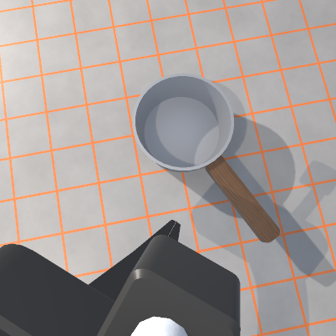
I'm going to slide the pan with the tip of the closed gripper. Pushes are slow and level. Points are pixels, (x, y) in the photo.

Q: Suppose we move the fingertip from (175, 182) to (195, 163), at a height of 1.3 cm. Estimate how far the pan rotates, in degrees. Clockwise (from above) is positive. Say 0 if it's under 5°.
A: -12
